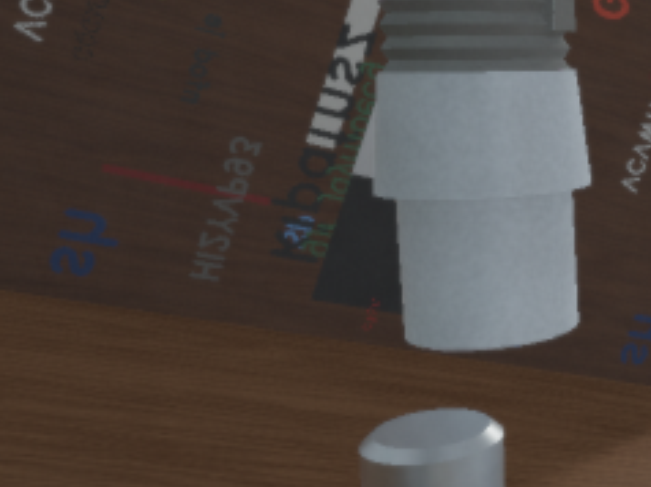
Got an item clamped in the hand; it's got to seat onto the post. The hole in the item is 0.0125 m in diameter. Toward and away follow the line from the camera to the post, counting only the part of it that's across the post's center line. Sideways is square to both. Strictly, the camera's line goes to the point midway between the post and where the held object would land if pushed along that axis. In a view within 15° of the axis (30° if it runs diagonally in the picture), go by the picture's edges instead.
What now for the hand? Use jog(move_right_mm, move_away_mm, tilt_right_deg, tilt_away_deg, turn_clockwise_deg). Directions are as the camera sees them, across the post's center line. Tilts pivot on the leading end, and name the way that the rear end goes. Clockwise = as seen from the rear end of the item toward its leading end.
jog(-6.1, -29.1, 1, -2, 0)
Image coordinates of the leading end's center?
x=494, y=330
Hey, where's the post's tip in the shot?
x=432, y=427
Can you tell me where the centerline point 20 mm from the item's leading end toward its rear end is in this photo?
x=484, y=159
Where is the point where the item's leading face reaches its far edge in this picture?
x=491, y=313
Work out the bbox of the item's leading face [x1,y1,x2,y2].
[406, 311, 578, 351]
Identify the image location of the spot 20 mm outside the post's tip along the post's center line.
x=423, y=208
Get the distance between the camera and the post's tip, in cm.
11.0 cm
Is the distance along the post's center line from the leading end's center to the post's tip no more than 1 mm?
yes
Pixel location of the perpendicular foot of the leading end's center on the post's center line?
x=432, y=422
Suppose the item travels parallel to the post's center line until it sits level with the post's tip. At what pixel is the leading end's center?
x=494, y=334
